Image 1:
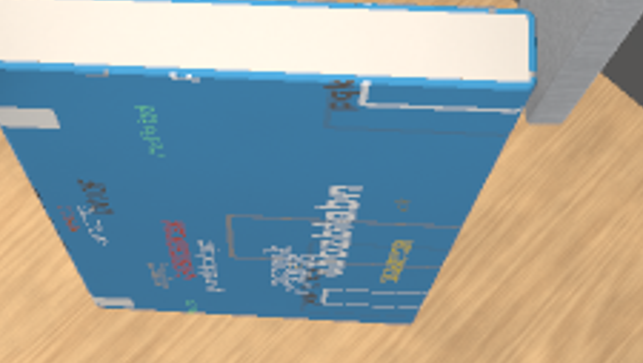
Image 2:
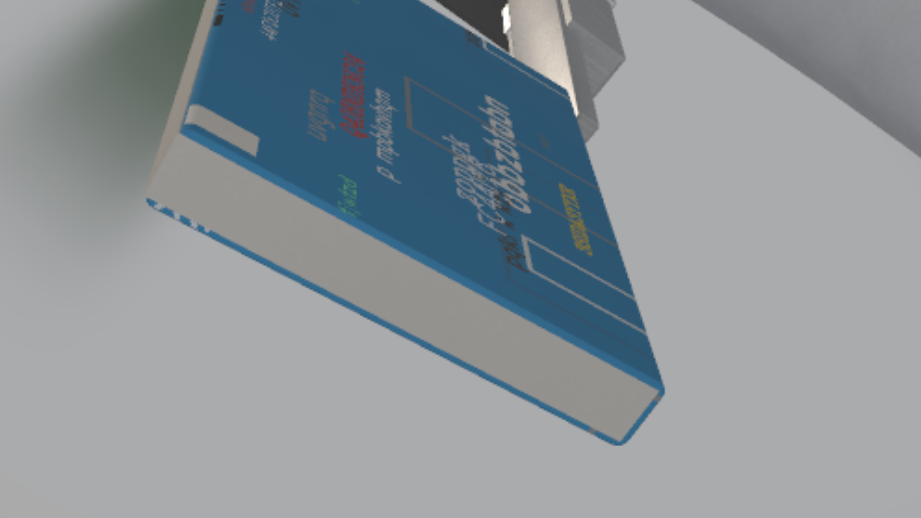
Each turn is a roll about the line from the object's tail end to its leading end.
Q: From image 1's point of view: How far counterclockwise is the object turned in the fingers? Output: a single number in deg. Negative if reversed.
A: -4
